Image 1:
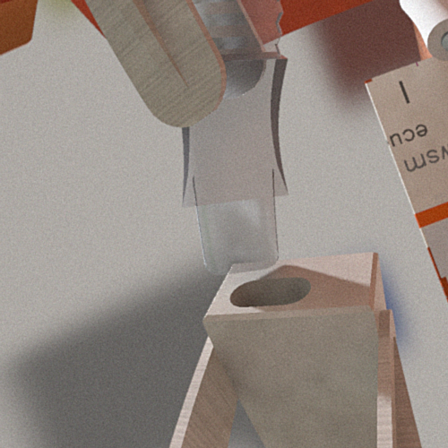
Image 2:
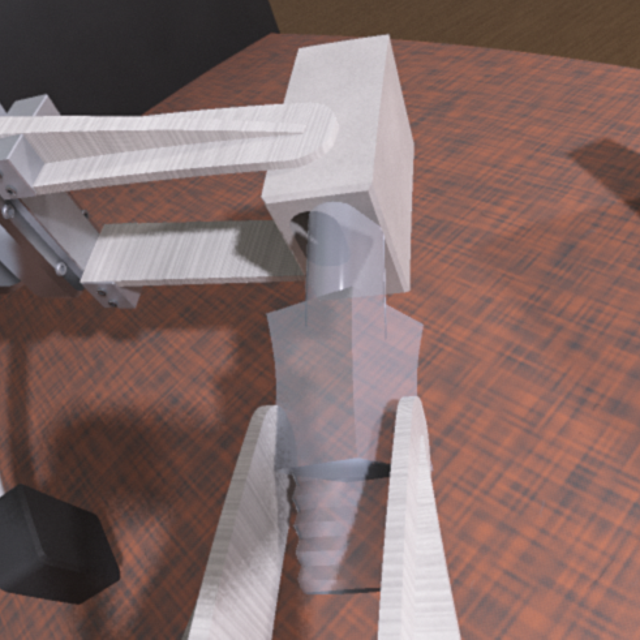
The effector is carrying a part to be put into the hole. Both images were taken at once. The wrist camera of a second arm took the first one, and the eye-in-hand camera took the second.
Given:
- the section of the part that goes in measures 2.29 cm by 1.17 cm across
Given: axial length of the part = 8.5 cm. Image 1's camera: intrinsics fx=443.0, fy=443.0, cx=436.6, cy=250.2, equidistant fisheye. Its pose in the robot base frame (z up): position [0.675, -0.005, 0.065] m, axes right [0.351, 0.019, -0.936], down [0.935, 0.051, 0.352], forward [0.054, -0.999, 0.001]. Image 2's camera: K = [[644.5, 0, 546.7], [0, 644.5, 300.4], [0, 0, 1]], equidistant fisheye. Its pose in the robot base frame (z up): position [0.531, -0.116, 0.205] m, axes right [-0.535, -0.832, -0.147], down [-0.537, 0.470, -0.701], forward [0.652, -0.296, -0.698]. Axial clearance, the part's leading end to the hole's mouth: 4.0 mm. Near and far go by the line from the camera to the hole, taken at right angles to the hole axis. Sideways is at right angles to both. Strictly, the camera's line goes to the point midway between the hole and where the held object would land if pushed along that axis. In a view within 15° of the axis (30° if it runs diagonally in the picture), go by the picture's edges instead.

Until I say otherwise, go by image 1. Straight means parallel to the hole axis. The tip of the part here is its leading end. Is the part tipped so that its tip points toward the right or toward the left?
Its tip points toward the left.

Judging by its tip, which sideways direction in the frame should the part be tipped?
Right

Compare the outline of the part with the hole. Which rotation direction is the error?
Counterclockwise

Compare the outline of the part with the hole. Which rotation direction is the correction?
Clockwise

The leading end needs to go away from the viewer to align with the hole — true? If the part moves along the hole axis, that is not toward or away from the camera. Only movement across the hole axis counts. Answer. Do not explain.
No

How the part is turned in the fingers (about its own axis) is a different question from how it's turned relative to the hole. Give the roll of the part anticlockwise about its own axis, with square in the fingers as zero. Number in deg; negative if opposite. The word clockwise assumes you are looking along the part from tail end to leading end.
22

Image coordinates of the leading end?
(242, 262)

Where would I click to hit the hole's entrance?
(269, 291)

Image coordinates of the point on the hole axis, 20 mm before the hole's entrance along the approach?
(250, 228)

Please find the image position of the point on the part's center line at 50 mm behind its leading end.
(229, 93)

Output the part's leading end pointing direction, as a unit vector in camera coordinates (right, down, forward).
[-0.10, 0.87, 0.48]

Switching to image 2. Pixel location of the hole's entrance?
(321, 240)

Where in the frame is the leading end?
(347, 223)

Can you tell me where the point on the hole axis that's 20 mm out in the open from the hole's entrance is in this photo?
(313, 306)

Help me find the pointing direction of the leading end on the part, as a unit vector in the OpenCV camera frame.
[-0.12, -0.92, 0.37]

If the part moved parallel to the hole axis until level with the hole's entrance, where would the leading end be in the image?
(348, 210)

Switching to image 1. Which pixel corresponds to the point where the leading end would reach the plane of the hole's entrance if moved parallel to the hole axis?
(245, 273)

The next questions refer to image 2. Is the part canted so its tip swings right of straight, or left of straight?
Left

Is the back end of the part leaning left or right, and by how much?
Right, 4°

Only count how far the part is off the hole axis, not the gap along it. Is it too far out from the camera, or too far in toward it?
Too far in toward the camera, 13.5 mm.

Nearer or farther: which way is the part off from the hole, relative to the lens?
Nearer

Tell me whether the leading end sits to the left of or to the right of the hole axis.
Right

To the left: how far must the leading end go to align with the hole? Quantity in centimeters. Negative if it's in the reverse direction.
0.62
